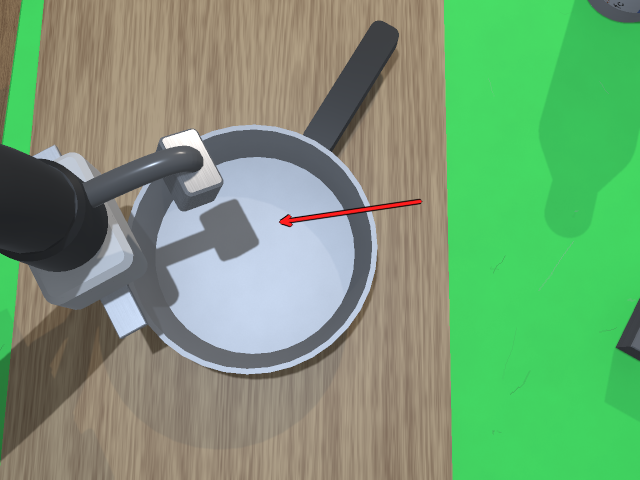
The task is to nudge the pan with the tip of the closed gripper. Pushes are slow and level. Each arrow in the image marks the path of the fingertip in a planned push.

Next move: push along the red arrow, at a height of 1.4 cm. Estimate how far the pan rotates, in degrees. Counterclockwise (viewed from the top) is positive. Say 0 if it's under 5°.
9

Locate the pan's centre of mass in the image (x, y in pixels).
(259, 242)
